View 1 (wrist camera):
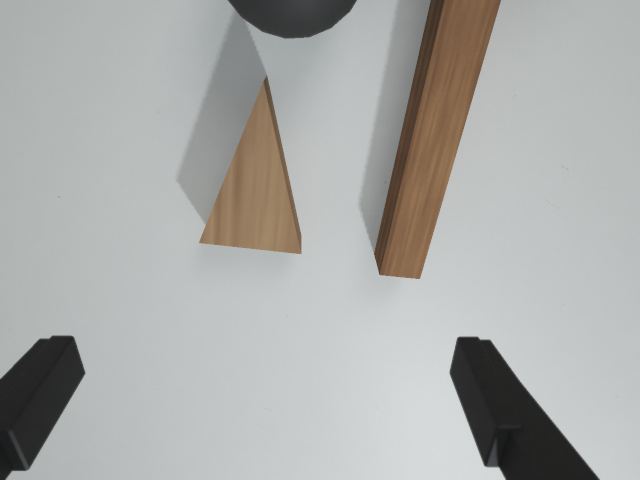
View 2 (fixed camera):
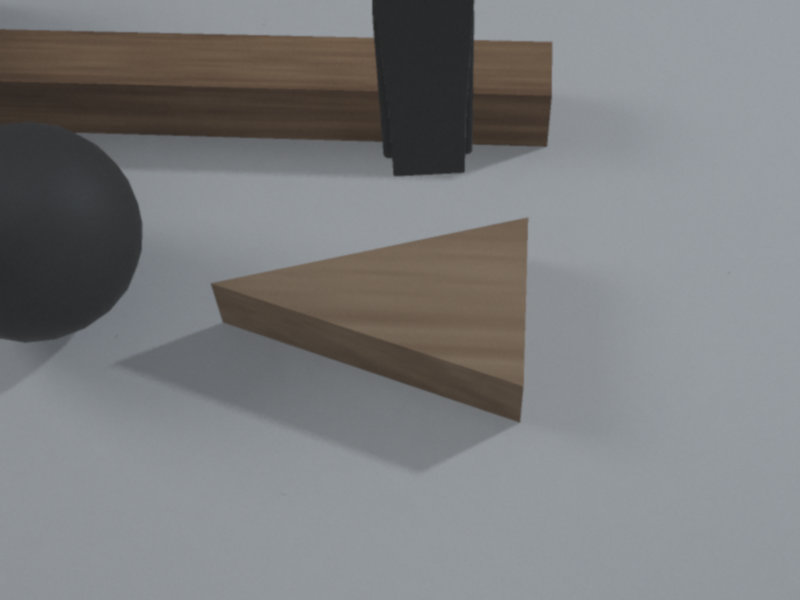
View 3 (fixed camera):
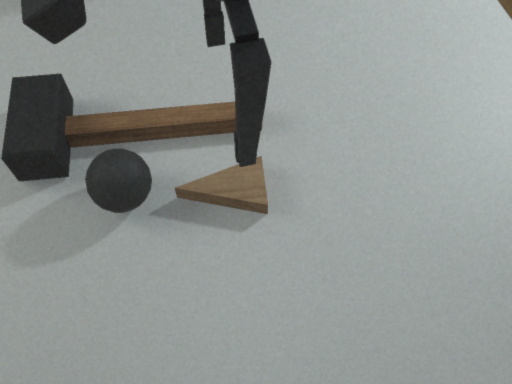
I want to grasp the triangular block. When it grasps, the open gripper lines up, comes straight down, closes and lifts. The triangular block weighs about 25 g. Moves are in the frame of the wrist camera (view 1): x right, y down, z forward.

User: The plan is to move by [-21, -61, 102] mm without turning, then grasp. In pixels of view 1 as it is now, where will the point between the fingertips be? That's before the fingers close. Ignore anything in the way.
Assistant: [250, 183]

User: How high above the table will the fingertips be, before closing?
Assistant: 3 mm

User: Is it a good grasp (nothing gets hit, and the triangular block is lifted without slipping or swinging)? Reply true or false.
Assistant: true
